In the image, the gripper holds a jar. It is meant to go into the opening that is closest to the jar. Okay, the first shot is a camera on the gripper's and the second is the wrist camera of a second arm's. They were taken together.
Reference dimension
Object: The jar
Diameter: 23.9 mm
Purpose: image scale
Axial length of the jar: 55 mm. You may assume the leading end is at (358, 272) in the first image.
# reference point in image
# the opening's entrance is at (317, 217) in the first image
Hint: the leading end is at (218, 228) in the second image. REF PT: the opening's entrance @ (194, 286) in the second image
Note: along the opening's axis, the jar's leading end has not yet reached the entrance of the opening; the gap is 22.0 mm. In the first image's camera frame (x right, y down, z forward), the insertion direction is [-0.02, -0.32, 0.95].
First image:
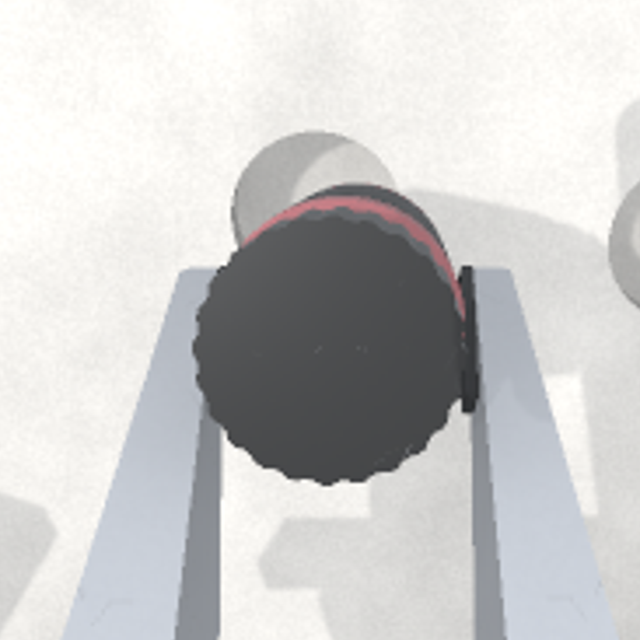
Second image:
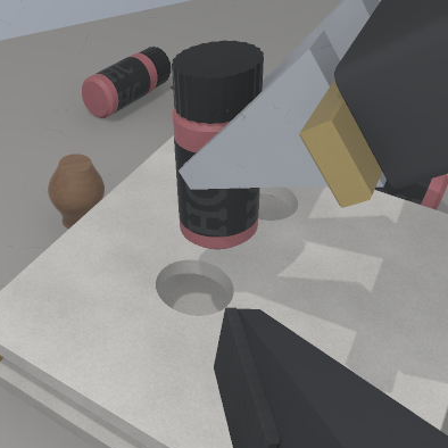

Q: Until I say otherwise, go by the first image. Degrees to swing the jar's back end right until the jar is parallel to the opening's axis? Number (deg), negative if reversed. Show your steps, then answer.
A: Leading end at (358, 272)
50 mm back along its center line: (333, 342)
If it were straight, that would be at (354, 423)
The difference has a component of 19.3 px left
At about 11.39 px/mm, that's 19.3 / 11.39 = 1.7 mm
Its back end leans asin(1.7 / 50) = 2° that way, so its leading end points right
Answer: 2
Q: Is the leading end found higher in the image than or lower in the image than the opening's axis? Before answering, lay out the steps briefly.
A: Leading end at (358, 272), opening at (317, 217)
Gap along the axis ≈ 22.0 mm
Pushed straight in, it lands at (359, 233)
Its miss has a component of 16.2 px down in the image
Scale that way ≈ 6.39 px/mm
Offset = 16.2 / 6.39 = 2.5 mm
Answer: Lower
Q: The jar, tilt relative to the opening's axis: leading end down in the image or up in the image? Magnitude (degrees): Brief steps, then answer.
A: Leading end at (358, 272)
50 mm back along its center line: (333, 342)
If it were straight, that would be at (354, 423)
The difference has a component of 79.4 px up in the image
At about 10.6 px/mm, that's 79.4 / 10.6 = 7.5 mm
Its back end leans asin(7.5 / 50) = 9° that way, so its leading end points down in the image
Answer: 9° down
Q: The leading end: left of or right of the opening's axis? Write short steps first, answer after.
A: Leading end at (358, 272), opening at (317, 217)
Gap along the axis ≈ 22.0 mm
Pushed straight in, it lands at (359, 233)
Its miss has a component of 41.7 px right
Scale that way ≈ 6.54 px/mm
Offset = 41.7 / 6.54 = 6.4 mm
Answer: Right
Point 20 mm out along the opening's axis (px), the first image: (310, 250)
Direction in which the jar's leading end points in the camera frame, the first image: [0.01, -0.17, 0.99]
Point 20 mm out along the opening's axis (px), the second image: (202, 242)
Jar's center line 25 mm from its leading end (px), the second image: (217, 160)
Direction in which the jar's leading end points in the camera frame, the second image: [0.16, 0.73, 0.66]
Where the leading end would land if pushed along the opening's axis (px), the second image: (208, 277)
